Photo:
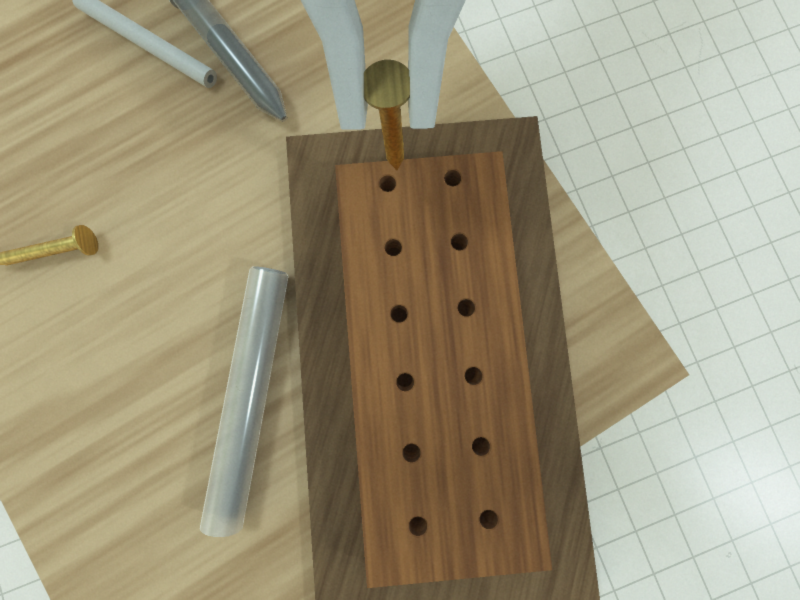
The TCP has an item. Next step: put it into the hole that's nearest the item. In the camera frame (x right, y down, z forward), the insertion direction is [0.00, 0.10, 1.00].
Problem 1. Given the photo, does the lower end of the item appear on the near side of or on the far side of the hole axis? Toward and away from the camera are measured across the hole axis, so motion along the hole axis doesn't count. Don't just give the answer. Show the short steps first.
Bottom at [396, 169], hole at [387, 183]
Gap along the axis ≈ 15.5 mm
Pushed straight in, it lands at [396, 187]
Its miss has a component of 4.1 px to the near side
Scale that way ≈ 2.61 px/mm
Offset = 4.1 / 2.61 = 1.6 mm
Answer: Near side

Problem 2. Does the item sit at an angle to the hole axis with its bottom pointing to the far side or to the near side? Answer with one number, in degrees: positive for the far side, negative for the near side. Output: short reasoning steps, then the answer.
Bottom at [396, 169]
30 mm back along its center line: [390, 113]
If it were straight, that would be at [396, 119]
The difference has a component of 6.5 px to the far side
At about 3.69 px/mm, that's 6.5 / 3.69 = 1.8 mm
Its rear end leans asin(1.8 / 30) = 3° that way, so its bottom points to the near side
Answer: -3

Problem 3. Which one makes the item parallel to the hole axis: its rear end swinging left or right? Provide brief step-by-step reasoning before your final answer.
Bottom at [396, 169]
30 mm back along its center line: [390, 113]
If it were straight, that would be at [396, 119]
The difference has a component of 6.0 px left
At about 3.88 px/mm, that's 6.0 / 3.88 = 1.5 mm
Its rear end leans asin(1.5 / 30) = 3° that way, so its bottom points right
Answer: Right

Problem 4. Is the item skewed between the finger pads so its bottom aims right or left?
Right

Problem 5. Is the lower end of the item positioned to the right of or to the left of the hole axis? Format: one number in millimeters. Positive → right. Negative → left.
3.4

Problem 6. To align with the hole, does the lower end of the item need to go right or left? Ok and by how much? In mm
3.4 mm left
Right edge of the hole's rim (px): [396, 182]
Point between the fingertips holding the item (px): [387, 115]
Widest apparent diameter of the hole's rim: 17 px
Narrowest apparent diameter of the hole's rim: 16 px
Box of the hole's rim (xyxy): [379, 174, 396, 191]
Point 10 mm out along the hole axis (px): [386, 171]
